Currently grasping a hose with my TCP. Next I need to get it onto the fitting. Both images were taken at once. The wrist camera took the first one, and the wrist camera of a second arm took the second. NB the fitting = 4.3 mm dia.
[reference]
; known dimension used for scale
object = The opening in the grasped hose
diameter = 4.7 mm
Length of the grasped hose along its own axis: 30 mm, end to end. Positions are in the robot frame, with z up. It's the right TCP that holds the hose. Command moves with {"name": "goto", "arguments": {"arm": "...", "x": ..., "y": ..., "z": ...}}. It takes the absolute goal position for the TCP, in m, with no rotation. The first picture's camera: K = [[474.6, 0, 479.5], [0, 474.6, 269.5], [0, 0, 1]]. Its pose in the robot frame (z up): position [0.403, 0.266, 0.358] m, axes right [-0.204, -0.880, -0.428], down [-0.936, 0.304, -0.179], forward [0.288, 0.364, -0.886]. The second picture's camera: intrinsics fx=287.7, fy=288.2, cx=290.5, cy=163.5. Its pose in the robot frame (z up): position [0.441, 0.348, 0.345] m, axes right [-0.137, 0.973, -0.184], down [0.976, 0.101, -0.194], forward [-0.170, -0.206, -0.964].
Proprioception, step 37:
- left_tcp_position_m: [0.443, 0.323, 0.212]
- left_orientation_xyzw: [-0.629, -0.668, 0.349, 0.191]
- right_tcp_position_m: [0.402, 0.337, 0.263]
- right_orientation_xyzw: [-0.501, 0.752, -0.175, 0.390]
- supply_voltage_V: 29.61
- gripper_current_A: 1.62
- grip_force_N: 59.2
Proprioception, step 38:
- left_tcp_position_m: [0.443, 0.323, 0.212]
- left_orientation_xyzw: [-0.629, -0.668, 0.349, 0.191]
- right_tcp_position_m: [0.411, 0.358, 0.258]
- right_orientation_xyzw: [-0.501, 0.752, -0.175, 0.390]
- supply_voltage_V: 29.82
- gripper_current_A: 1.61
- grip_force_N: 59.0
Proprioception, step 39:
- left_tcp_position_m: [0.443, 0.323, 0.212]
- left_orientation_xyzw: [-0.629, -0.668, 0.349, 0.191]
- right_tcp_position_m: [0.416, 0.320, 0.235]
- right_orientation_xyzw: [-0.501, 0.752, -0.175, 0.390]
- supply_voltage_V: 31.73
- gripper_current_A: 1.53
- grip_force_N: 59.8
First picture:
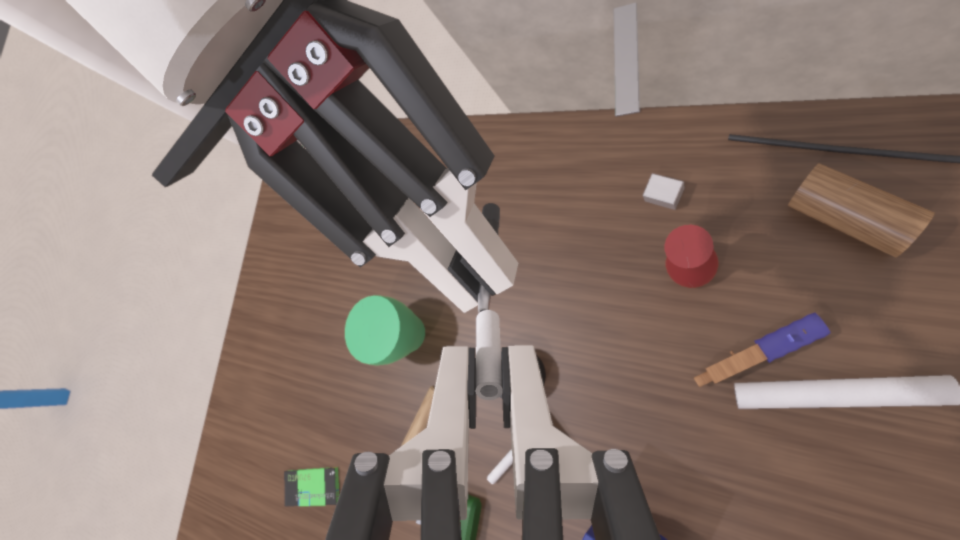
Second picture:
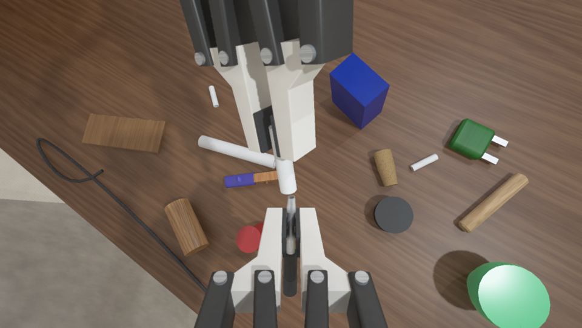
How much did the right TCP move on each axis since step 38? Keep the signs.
[0.005, -0.038, -0.023]
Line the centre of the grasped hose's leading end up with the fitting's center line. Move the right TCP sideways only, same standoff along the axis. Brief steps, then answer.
Now at [0.416, 0.320, 0.235]
Move by [0.000, 0.001, 0.001]
x: 0.416 + 0.000 = 0.416
y: 0.320 + 0.001 = 0.321
z: 0.235 + 0.001 = 0.236
Answer: {"name": "goto", "arguments": {"arm": "right", "x": 0.416, "y": 0.321, "z": 0.236}}
